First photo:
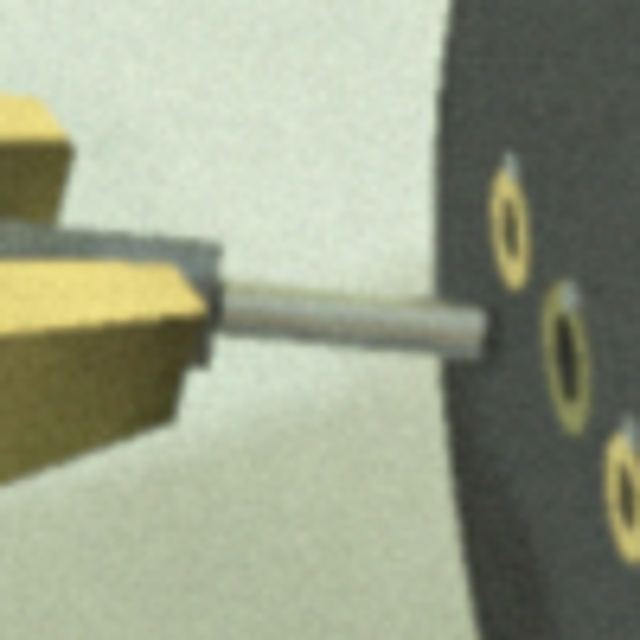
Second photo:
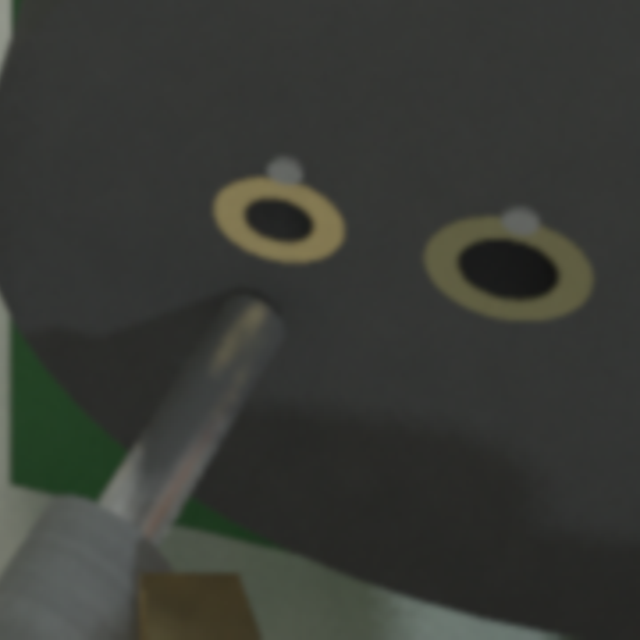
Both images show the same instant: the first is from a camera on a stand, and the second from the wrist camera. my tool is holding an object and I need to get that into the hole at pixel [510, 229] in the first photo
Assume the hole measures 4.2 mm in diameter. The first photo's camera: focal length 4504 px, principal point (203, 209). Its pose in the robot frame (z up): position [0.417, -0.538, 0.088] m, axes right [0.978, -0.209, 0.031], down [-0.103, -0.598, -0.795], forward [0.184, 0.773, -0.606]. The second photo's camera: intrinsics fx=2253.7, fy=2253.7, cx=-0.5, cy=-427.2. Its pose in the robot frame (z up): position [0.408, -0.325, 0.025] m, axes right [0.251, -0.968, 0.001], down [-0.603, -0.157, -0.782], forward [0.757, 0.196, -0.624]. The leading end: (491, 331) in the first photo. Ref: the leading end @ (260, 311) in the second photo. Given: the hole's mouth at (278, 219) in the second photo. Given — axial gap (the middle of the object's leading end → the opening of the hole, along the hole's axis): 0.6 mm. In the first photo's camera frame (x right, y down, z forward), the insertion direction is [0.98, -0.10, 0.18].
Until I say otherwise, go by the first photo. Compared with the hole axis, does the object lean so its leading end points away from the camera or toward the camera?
Toward
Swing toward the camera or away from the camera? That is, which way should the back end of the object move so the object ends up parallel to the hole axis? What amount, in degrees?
Toward, 13.7 degrees
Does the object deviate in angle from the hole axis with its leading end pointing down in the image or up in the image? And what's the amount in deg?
Down, 11.4 degrees
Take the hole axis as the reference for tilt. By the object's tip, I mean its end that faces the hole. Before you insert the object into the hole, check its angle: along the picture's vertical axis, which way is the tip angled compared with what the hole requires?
Down
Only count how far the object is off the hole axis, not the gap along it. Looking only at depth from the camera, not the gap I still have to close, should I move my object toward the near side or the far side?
Toward the near side.
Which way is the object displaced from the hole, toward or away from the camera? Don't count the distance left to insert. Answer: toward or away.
away
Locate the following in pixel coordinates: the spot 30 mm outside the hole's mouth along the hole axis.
(47, 279)
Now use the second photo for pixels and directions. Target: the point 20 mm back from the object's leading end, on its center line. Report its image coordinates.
(92, 582)
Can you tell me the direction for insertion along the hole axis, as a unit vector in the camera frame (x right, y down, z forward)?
[0.25, -0.60, 0.76]
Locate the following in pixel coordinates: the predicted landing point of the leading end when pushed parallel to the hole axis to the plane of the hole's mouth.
(261, 303)
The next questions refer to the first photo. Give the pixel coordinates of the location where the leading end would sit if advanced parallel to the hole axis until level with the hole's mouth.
(499, 330)
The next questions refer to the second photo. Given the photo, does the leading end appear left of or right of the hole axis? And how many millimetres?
0 mm
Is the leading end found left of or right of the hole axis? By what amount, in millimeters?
0 mm
